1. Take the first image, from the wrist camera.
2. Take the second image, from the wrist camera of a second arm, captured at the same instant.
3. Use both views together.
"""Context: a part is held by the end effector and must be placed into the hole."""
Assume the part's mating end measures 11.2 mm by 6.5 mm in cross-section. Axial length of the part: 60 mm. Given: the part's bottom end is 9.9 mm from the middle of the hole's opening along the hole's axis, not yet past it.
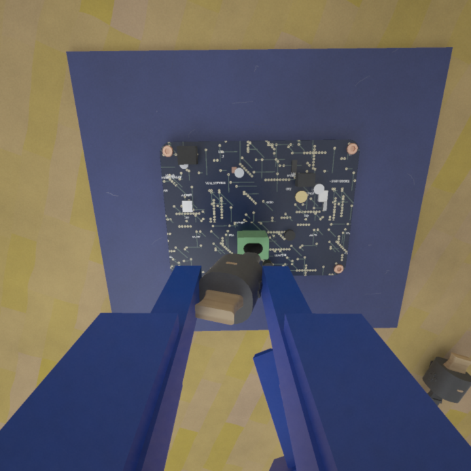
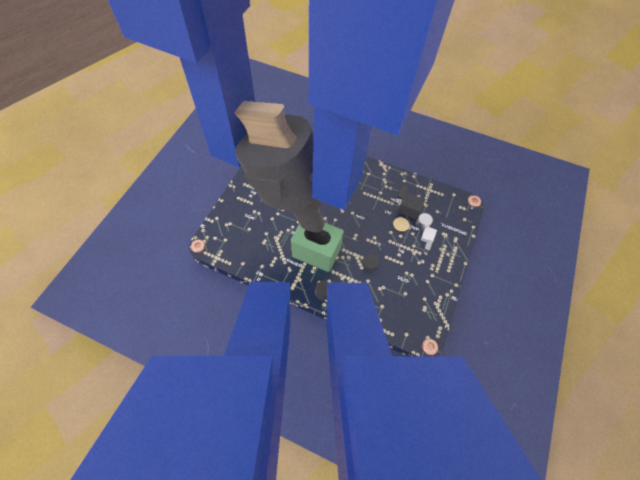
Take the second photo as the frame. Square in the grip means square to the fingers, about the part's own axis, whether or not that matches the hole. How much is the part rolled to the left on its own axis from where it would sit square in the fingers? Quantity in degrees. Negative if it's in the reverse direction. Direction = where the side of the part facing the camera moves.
0
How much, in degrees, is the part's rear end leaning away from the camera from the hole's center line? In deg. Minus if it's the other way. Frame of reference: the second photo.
7
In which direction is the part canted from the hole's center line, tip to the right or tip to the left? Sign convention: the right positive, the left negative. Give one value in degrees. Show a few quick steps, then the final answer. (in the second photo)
Tip at (313, 225)
50 mm back along its center line: (270, 135)
If it were straight, that would be at (315, 144)
The difference has a component of 46.5 px to the left
At about 3.18 px/mm, that's 46.5 / 3.18 = 14.6 mm
Its rear end leans asin(14.6 / 50) = 17° that way, so its tip points to the right
Answer: 17
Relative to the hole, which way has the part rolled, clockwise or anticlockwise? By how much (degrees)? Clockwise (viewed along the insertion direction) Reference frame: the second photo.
clockwise, 1°
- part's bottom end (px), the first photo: (252, 256)
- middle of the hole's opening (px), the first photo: (253, 248)
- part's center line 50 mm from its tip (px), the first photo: (222, 300)
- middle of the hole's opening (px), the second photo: (317, 235)
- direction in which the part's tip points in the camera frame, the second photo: [0.27, 0.56, 0.78]
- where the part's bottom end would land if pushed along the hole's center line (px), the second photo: (312, 237)
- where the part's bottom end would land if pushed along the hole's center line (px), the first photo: (250, 251)
